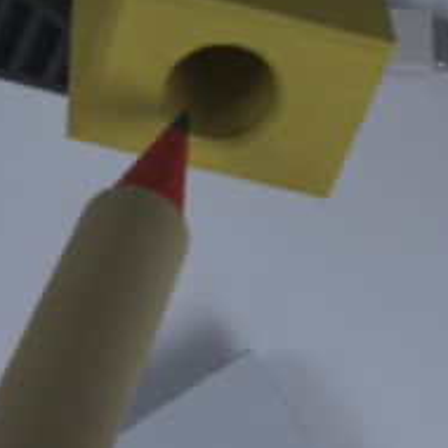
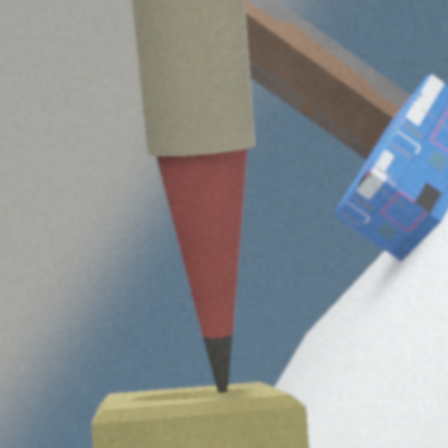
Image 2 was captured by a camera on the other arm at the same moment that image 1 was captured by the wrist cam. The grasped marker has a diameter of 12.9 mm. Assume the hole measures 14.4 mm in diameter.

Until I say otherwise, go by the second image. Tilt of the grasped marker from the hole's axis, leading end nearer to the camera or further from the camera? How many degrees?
Further, 14°
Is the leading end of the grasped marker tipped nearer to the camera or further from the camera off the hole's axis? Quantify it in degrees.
Further, 14°
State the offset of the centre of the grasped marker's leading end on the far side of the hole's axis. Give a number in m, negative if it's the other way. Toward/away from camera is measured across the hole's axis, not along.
-0.0033
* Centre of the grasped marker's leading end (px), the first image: [185, 115]
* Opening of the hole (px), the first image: [220, 96]
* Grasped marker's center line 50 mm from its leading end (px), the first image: [93, 328]
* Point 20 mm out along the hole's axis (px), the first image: [227, 187]
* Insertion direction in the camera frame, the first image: [0.04, -0.62, 0.78]
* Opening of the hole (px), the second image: [192, 394]
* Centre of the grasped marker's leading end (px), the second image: [222, 391]
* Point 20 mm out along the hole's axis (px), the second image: [180, 240]
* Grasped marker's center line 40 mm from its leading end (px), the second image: [194, 64]
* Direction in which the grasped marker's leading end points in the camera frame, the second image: [0.08, 0.95, 0.29]
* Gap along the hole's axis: 0.0003 m
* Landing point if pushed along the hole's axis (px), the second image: [222, 393]
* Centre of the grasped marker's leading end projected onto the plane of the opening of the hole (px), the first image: [185, 114]
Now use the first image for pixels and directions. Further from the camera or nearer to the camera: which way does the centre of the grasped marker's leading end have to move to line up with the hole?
Nearer
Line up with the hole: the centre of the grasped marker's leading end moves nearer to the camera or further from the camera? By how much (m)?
Nearer, 0.0022 m
